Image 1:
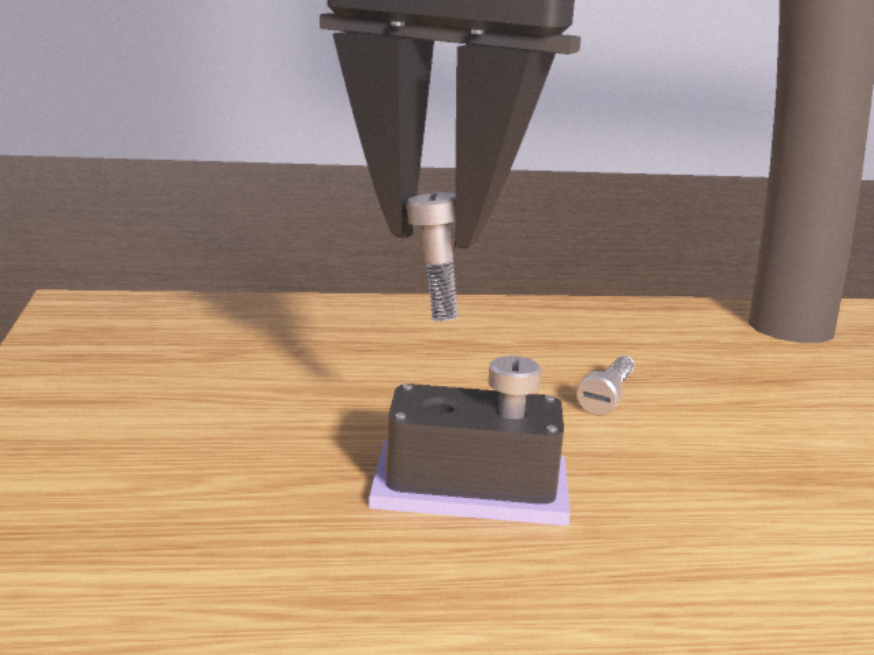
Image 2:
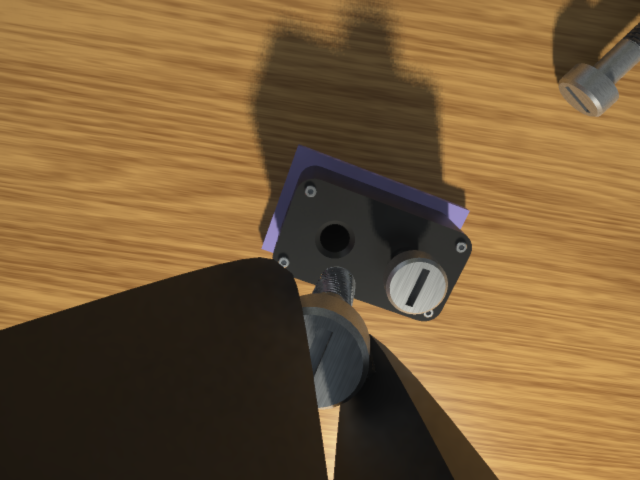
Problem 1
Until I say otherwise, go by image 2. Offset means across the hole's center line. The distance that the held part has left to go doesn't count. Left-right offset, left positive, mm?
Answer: 0.7 mm
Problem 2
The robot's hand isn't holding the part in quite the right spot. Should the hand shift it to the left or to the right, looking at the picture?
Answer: It should shift it to the right.
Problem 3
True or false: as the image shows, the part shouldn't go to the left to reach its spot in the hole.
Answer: True
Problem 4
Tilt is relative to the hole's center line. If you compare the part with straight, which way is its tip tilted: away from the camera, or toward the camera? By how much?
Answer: Away from the camera, 7 degrees
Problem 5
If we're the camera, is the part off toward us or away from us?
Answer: away from us
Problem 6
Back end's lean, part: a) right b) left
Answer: b
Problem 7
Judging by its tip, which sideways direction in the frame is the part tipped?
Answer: Right
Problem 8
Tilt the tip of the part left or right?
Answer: Left
